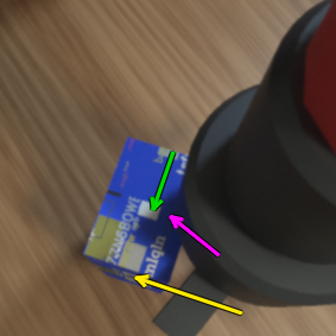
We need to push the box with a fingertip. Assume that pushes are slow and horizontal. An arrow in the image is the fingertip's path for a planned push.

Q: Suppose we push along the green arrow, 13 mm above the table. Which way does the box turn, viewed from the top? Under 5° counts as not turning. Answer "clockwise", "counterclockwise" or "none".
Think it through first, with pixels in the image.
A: The push goes from [172, 152] to [153, 208].
In the image, it goes mostly down.
The center of mass is at [147, 229]. Projected to the push's height, it's at [147, 241].
The push's line passes through the center of mass.
Pushing down, through the center of mass, slides it with almost no turn.
Answer: none
